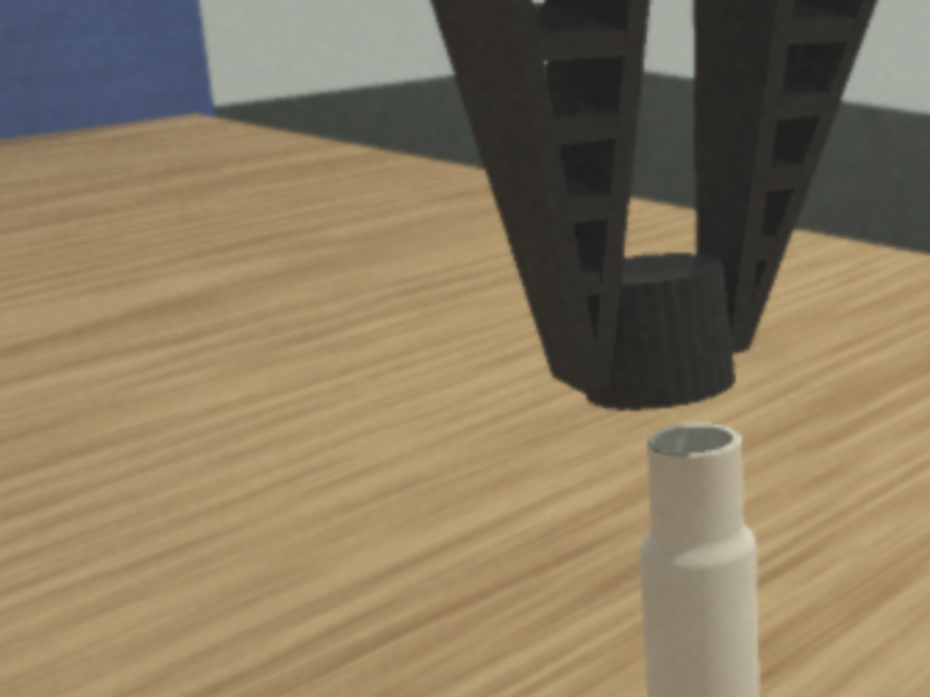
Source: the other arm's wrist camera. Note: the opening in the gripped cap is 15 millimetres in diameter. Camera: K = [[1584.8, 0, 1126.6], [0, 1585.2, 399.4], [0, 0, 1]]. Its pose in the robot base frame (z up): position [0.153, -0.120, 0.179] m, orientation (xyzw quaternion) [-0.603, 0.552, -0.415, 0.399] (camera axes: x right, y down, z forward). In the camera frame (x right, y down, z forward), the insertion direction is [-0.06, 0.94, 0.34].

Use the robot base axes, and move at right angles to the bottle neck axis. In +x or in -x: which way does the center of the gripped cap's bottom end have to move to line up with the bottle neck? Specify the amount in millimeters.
+x, 4.4 mm
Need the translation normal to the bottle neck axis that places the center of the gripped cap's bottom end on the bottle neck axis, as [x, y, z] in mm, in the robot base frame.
[4.4, -3.1, 0.0]
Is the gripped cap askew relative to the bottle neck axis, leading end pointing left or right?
right
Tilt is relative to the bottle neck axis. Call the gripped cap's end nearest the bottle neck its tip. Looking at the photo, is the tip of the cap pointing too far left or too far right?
It's pointing too far right.
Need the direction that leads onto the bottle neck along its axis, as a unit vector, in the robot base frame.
[0.00, 0.00, -1.00]
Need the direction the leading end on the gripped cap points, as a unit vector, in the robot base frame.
[-0.04, -0.10, -0.99]
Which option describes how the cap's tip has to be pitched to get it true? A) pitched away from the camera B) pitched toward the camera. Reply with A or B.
A
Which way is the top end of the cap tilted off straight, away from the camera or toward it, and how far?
Away from the camera, 4 degrees
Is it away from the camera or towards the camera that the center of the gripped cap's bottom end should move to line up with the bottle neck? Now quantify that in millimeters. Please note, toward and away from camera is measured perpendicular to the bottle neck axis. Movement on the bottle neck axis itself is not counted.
away, 3.2 mm
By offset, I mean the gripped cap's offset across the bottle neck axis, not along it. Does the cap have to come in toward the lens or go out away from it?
out
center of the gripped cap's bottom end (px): (661, 388)
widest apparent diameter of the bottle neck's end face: 94 px
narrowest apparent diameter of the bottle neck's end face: 33 px
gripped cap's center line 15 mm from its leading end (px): (648, 286)
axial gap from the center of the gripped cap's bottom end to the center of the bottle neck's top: 9.2 mm
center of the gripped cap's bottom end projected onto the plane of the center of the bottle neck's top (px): (664, 448)
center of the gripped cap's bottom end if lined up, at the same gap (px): (692, 380)
